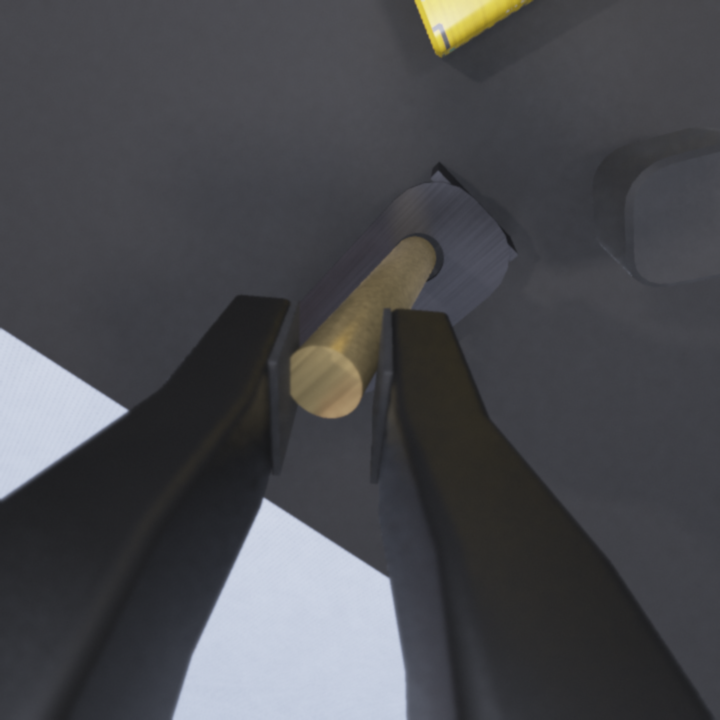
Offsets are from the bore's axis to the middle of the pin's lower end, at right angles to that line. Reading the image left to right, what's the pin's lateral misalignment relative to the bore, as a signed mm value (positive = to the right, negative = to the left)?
-0.9 mm
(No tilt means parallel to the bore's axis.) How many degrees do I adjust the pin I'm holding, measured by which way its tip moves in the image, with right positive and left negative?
-7°
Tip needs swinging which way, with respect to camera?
Toward the camera.
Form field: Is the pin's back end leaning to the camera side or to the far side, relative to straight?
The back end leans 2° to the camera side.
